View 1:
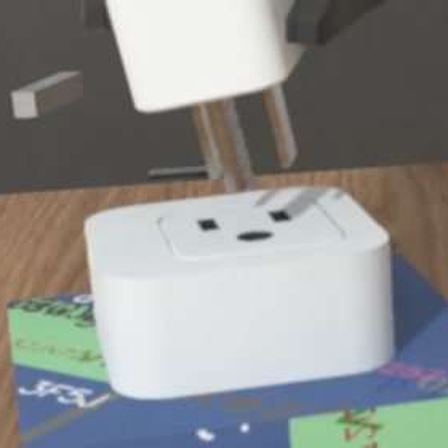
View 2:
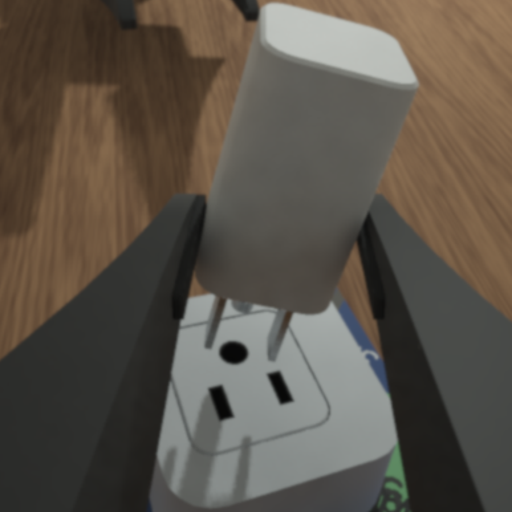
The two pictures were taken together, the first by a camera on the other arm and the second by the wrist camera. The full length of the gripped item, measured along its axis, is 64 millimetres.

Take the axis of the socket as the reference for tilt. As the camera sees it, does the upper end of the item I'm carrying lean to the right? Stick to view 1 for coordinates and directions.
No
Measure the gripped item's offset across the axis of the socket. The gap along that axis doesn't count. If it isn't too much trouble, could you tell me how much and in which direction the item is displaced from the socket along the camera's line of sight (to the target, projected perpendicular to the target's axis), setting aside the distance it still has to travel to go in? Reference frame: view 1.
4.3 mm toward the camera
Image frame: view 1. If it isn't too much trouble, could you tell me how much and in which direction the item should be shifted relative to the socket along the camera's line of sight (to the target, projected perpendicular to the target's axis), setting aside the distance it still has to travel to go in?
4.3 mm away from the camera
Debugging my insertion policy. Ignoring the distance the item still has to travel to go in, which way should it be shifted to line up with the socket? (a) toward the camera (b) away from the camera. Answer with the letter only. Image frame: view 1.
b
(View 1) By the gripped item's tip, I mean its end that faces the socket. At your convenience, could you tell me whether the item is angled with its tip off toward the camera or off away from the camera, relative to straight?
Away
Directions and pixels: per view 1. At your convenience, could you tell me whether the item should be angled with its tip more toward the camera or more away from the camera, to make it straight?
Toward
